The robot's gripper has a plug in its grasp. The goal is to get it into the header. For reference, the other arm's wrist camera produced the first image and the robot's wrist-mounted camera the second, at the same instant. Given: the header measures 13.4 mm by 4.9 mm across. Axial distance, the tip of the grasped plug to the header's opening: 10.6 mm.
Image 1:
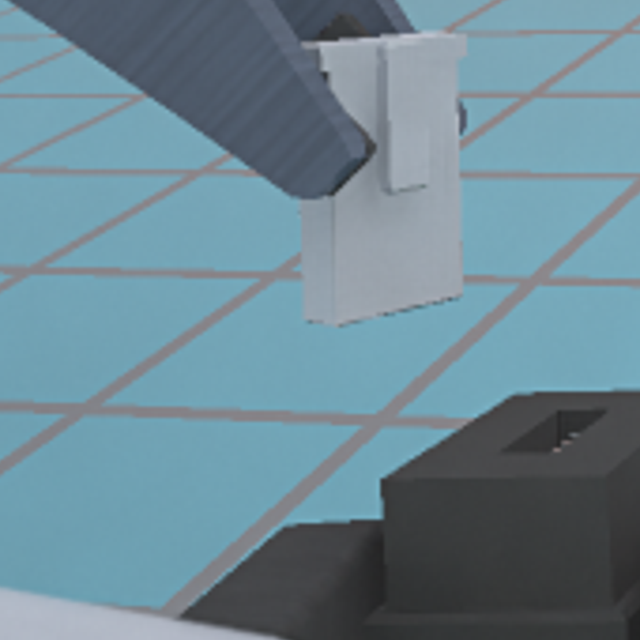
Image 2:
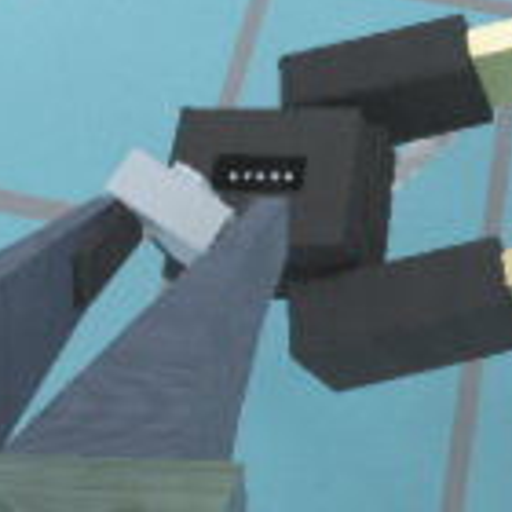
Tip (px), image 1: (385, 309)
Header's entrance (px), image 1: (556, 430)
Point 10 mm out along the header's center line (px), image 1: (550, 311)
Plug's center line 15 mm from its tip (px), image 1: (380, 132)
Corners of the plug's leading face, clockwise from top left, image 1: (301, 322), (431, 292), (466, 297), (335, 328)
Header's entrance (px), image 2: (258, 172)
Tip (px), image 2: (219, 263)
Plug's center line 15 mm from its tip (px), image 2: (187, 222)
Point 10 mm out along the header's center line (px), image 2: (239, 147)
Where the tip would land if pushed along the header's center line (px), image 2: (241, 285)
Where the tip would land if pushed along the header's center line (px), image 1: (392, 435)
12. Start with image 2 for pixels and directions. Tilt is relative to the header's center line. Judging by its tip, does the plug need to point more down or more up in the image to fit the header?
up
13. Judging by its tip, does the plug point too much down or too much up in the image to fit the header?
down
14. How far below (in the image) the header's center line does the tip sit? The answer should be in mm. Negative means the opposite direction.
14.2
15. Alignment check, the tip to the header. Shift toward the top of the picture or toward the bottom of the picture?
Up
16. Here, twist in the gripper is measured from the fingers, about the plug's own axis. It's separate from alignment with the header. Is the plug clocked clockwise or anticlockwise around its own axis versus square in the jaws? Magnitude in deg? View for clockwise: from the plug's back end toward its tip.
Clockwise, 26.9 degrees
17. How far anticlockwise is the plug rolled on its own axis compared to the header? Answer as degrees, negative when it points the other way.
-26.9
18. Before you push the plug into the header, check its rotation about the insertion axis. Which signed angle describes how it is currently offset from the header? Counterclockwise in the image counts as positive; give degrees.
-26.9°
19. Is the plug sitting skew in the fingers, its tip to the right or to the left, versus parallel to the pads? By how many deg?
Left, 0.8 degrees
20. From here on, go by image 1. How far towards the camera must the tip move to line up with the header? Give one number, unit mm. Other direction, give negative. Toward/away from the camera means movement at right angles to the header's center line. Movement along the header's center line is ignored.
5.3
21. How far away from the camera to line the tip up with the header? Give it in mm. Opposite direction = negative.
-5.3
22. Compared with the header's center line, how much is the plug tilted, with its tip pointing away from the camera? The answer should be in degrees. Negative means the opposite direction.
1.4
